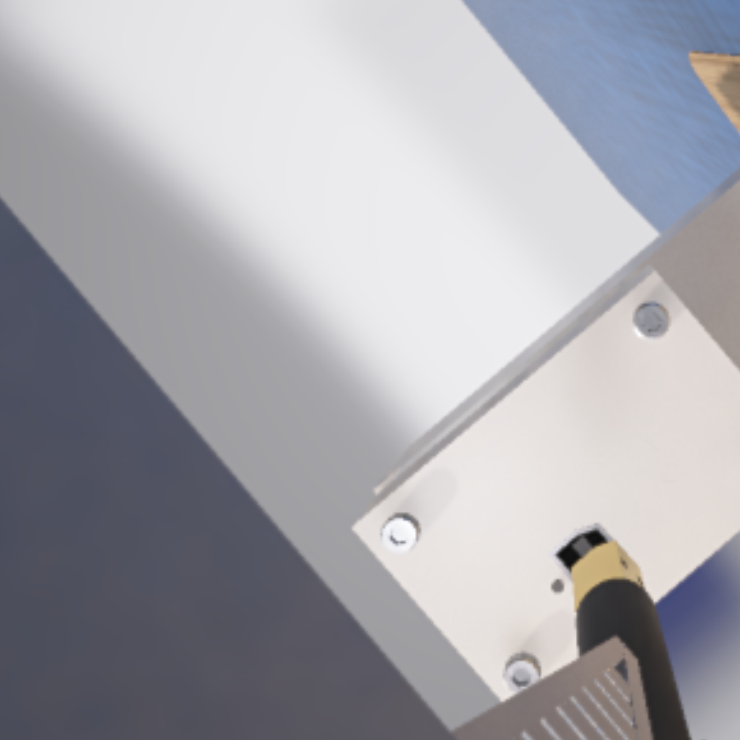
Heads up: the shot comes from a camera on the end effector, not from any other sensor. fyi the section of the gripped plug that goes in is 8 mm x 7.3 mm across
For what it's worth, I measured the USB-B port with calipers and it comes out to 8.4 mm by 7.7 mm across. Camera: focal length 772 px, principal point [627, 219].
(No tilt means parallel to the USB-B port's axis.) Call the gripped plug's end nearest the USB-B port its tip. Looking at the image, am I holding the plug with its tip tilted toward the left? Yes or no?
Yes

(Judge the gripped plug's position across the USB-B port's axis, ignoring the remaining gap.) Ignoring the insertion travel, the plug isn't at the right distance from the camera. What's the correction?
Move it farther from the camera.

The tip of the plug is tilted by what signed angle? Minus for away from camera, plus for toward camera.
+2°

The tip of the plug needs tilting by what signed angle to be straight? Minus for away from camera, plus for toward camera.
-2°

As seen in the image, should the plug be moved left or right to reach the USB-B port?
Left

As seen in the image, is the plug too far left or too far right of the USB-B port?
Too far right

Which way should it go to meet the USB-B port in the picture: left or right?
Left
